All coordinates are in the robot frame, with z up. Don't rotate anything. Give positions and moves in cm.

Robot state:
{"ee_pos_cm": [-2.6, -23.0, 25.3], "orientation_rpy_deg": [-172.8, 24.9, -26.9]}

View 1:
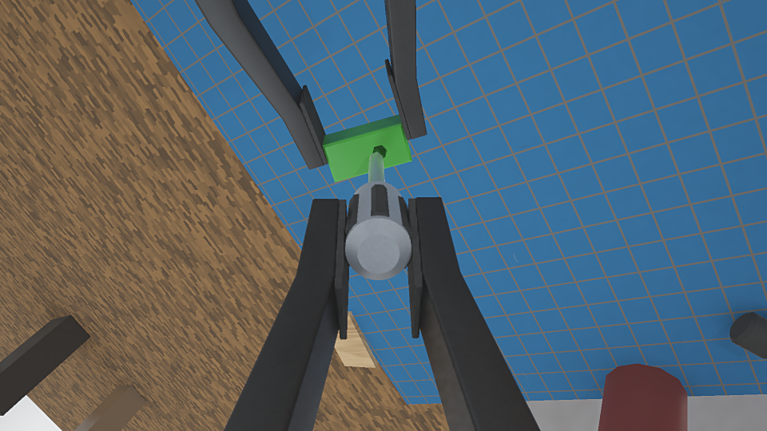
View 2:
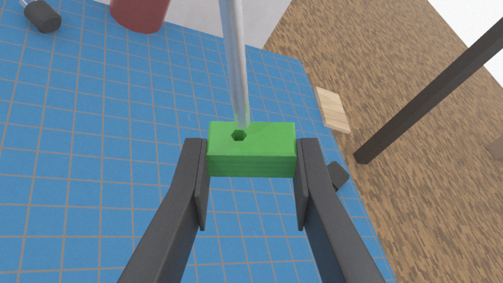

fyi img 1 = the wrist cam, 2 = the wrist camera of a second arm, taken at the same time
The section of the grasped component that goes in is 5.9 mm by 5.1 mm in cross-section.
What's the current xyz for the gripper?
[-2.6, -23.0, 25.3]

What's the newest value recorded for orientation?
[-172.8, 24.9, -26.9]

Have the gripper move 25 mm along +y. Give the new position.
[-2.6, -20.5, 25.3]
